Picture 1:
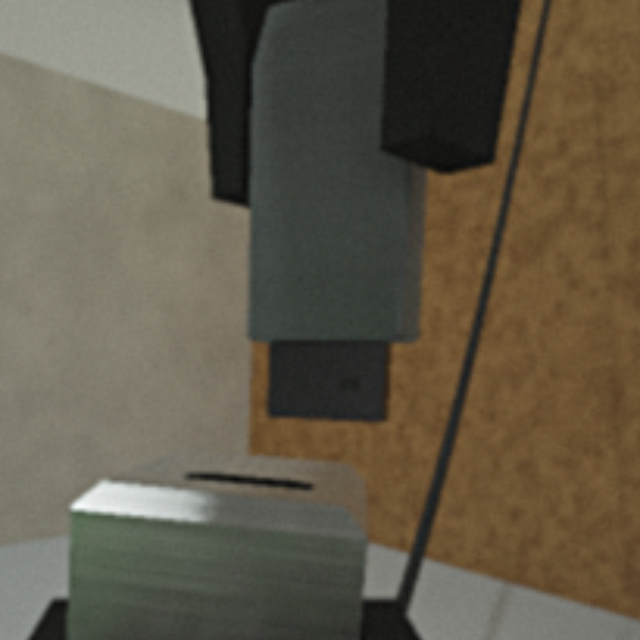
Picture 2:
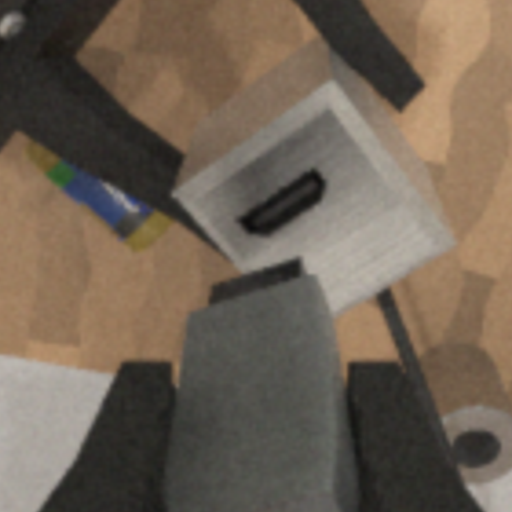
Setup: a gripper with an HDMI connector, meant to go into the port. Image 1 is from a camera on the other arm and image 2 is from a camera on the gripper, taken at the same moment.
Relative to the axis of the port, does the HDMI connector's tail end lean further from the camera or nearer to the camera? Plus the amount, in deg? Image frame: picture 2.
Nearer, 1°
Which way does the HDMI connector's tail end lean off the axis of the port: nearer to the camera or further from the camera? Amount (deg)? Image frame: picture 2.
Nearer, 1°
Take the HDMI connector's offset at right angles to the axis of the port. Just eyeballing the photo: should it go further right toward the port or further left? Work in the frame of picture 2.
It should go further right.
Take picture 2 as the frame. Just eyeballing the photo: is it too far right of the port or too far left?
It's too far left.
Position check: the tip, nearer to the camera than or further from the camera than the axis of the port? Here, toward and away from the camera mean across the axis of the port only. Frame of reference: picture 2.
Further
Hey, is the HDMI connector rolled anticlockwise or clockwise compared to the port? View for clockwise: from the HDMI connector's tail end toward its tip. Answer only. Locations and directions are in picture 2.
Clockwise
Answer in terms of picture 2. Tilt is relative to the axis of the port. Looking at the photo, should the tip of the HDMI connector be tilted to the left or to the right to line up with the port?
To the right.
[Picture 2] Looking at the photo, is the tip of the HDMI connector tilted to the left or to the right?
To the left.
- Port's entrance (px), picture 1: (249, 480)
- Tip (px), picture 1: (328, 419)
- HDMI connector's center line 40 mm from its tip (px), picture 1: (341, 62)
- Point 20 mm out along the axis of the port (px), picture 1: (260, 302)
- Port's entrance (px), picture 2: (285, 205)
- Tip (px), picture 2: (260, 282)
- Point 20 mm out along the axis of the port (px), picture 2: (282, 273)
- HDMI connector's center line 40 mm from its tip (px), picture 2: (261, 489)
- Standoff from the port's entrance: 7.2 mm
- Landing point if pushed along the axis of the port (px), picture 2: (262, 258)
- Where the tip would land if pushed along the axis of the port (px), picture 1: (323, 479)
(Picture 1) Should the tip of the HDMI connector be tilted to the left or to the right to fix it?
The tip should be tilted to the left.
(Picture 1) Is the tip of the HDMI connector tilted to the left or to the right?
The tip is tilted to the right.
